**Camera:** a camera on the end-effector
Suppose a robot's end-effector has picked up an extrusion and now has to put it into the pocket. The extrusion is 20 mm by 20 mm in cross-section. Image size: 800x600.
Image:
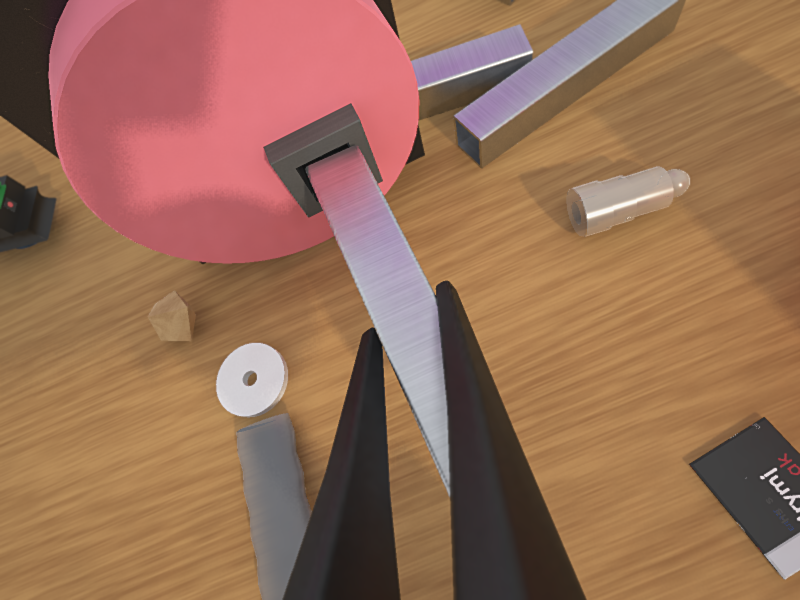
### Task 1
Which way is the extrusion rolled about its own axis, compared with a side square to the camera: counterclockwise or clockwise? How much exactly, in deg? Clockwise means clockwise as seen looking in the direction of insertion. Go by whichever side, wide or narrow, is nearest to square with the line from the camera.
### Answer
clockwise, 3 degrees
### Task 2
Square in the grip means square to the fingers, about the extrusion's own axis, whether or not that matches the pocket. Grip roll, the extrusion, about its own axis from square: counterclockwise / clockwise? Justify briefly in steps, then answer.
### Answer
Across its leading end, its midline runs from (312,185) to (363,163)
Square in the fingers, that would run from (317,190) to (359,156)
So it's rolled about 22° clockwise
Answer: clockwise
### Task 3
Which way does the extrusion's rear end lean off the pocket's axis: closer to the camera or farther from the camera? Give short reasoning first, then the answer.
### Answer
If it were straight, the extrusion would be seen about 48° from end-on
It's seen about 50° from end-on
Its rear end leans 50 - 48 = 2° farther from the camera, so its leading end points closer to the camera
Answer: farther
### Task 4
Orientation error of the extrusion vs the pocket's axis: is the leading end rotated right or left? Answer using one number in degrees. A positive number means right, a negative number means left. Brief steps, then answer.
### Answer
Leading end at (338,174)
50 mm back along its center line: (392,288)
If it were straight, that would be at (390,286)
The difference has a component of 1.5 px right
At about 3.17 px/mm, that's 1.5 / 3.17 = 0.5 mm
Its rear end leans asin(0.5 / 50) = 1° that way, so its leading end points left
Answer: -1
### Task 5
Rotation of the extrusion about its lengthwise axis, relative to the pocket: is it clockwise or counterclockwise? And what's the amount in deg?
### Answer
clockwise, 4 degrees
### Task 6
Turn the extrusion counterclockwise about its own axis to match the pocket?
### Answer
yes
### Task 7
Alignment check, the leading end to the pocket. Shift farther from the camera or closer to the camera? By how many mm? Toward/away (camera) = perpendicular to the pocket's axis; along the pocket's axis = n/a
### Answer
farther, 0.6 mm
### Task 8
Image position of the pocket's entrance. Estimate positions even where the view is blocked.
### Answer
(331,173)
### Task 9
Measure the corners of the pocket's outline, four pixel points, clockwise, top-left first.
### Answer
(295,168), (348,142), (364,178), (317,202)
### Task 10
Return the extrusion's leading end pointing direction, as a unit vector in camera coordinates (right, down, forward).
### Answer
[-0.39, -0.83, 0.38]
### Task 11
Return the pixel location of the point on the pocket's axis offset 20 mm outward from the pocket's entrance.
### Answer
(350,214)
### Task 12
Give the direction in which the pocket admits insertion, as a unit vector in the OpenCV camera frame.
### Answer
[-0.38, -0.83, 0.41]
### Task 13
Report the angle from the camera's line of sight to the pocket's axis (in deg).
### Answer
47 degrees
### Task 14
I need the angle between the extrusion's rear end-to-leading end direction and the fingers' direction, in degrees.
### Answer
40 degrees
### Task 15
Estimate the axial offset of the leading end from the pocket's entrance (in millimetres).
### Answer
1.9 mm
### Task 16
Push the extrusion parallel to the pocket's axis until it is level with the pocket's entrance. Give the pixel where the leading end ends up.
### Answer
(336,170)
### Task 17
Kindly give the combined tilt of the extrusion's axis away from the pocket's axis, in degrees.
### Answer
2 degrees
